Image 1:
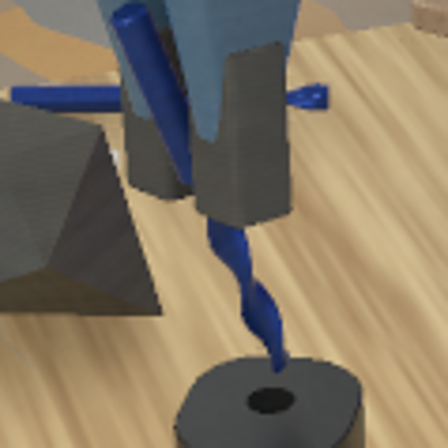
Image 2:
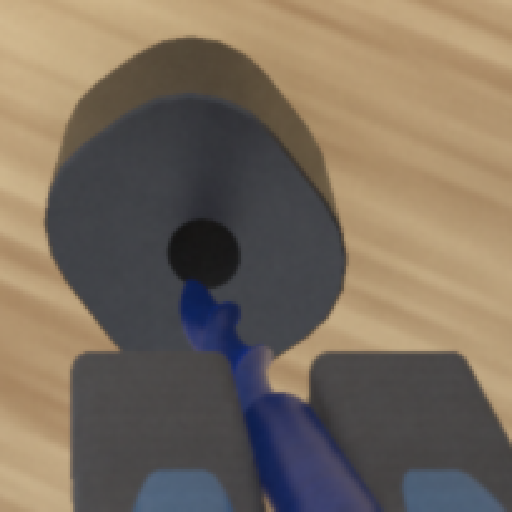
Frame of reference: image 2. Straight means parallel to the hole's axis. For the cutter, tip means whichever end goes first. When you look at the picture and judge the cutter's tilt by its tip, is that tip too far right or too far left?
The tip is too far left.
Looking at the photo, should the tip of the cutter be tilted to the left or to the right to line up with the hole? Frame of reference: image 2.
To the right.
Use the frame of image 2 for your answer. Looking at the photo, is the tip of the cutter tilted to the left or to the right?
To the left.
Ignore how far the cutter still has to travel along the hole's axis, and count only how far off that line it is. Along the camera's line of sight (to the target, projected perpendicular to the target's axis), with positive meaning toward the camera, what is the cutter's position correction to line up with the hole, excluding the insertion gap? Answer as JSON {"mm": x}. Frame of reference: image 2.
{"mm": 2}
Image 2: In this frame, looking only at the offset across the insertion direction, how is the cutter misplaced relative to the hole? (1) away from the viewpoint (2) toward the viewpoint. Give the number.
1
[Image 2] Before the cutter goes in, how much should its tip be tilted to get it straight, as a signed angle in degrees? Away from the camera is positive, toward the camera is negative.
-15°
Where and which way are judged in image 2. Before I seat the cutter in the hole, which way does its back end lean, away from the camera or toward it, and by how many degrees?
Toward the camera, by 15 degrees.
